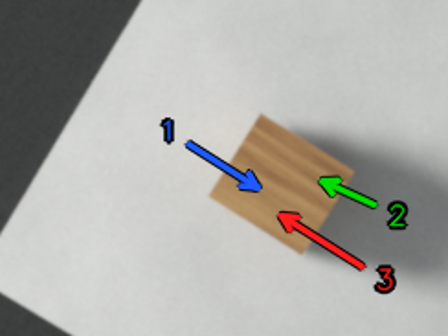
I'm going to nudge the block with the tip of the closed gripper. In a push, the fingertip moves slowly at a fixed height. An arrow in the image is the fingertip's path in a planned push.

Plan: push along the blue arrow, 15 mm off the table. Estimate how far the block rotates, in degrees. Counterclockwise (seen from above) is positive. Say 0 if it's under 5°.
16
